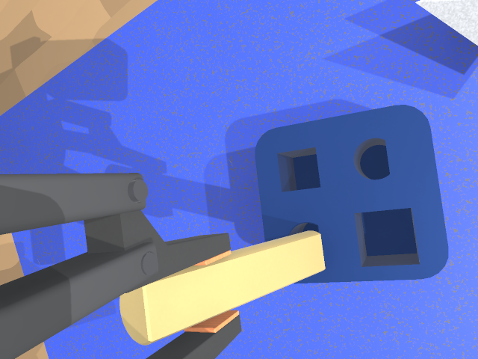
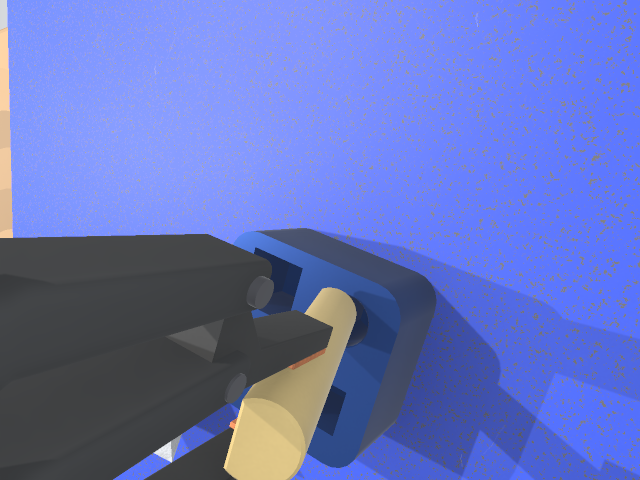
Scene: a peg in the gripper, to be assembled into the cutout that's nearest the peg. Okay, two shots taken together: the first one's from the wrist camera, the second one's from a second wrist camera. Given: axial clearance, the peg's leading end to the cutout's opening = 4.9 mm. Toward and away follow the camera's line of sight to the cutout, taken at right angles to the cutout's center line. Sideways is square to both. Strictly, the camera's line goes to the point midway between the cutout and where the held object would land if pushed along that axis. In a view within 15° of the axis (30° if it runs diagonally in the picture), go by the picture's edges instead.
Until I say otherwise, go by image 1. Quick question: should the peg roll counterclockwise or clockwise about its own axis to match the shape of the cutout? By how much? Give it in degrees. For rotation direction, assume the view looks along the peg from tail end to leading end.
0 deg

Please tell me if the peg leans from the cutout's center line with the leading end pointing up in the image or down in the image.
up

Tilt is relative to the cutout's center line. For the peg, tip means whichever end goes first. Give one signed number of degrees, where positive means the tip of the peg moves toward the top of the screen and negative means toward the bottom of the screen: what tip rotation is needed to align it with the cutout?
-4

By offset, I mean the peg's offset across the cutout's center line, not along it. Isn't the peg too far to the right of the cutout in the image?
Yes

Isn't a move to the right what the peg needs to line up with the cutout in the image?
No

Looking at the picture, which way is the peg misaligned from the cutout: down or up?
Down

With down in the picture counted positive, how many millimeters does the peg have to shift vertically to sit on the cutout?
-2.2 mm

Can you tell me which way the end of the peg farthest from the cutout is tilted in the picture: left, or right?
Left

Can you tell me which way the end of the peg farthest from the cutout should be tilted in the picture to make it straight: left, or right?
Right
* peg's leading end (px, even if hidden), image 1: [313, 251]
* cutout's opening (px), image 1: [307, 243]
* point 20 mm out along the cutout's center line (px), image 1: [295, 250]
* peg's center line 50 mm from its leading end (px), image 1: [226, 281]
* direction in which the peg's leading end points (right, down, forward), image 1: [0.67, -0.05, 0.74]
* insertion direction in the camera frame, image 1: [0.38, 0.02, 0.93]
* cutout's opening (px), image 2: [344, 320]
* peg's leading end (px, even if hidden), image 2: [330, 312]
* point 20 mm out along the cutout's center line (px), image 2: [312, 333]
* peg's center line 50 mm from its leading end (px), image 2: [297, 372]
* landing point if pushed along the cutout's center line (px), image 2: [338, 309]
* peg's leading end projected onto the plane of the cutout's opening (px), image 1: [316, 249]

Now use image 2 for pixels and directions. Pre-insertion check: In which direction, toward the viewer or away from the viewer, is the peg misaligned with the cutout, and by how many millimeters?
Away from the viewer, 0.7 mm

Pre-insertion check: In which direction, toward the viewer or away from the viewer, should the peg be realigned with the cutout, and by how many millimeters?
Toward the viewer, 0.7 mm
